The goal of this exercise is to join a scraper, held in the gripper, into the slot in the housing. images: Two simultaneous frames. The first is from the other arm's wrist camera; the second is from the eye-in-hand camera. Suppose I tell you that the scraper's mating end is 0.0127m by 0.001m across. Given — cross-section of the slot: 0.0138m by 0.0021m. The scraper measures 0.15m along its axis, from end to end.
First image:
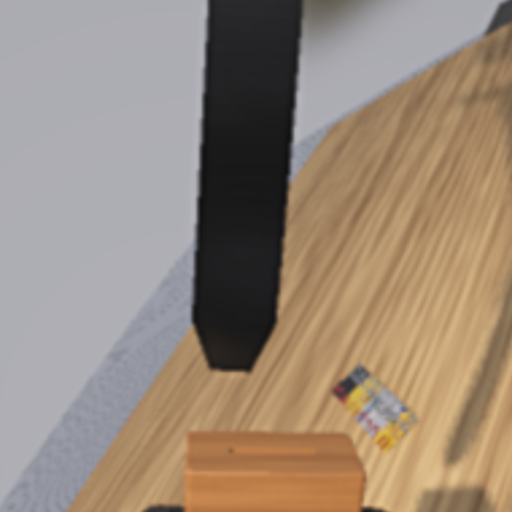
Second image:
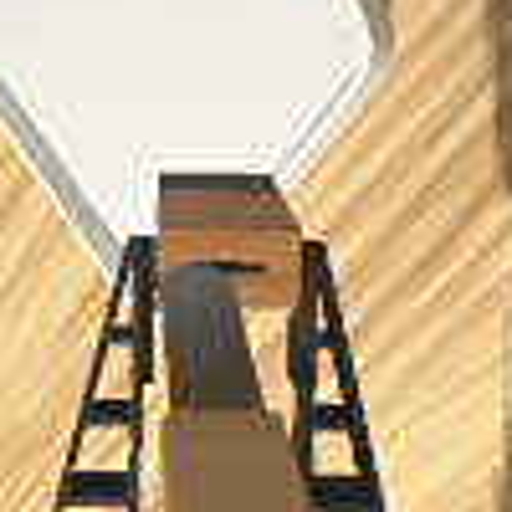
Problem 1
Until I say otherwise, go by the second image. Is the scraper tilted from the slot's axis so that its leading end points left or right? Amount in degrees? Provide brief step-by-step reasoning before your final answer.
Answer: Leading end at [192, 265]
50 mm back along its center line: [210, 365]
If it were straight, that would be at [199, 336]
The difference has a component of 11.0 px right
At about 7.0 px/mm, that's 11.0 / 7.0 = 1.6 mm
Its rear end leans asin(1.6 / 50) = 2° that way, so its leading end points left
Answer: left, 2 degrees
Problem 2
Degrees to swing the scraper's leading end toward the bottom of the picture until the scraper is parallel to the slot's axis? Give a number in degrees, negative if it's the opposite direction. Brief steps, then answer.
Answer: Leading end at [192, 265]
50 mm back along its center line: [210, 365]
If it were straight, that would be at [199, 336]
The difference has a component of 29.9 px toward the bottom of the picture
At about 6.75 px/mm, that's 29.9 / 6.75 = 4.4 mm
Its rear end leans asin(4.4 / 50) = 5° that way, so its leading end points toward the top of the picture
Answer: 5
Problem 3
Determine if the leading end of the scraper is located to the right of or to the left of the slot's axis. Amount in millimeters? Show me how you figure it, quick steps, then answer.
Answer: Leading end at [192, 265], slot at [228, 267]
Gap along the axis ≈ 12.0 mm
Pushed straight in, it lands at [191, 252]
Its miss has a component of 37.3 px left
Scale that way ≈ 5.38 px/mm
Offset = 37.3 / 5.38 = 6.9 mm
Answer: left, 6.9 mm
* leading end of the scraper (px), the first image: [230, 371]
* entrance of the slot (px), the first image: [273, 450]
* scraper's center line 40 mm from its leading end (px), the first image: [249, 103]
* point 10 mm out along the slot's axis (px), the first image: [276, 390]
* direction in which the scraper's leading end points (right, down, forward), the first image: [-0.05, 0.88, 0.48]
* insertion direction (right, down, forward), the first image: [-0.02, 0.92, 0.40]
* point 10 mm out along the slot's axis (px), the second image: [231, 278]
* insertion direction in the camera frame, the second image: [-0.01, -0.37, 0.93]
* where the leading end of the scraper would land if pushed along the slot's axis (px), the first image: [227, 443]
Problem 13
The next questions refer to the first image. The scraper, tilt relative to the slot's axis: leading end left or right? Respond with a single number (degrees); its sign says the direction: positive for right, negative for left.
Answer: -2
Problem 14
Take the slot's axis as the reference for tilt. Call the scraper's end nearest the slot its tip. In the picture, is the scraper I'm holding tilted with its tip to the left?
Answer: Yes
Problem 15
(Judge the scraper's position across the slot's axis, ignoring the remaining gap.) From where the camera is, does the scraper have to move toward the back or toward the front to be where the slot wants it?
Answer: front
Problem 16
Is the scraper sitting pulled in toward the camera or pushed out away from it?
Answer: Pushed out away from the camera, 2.1 mm.
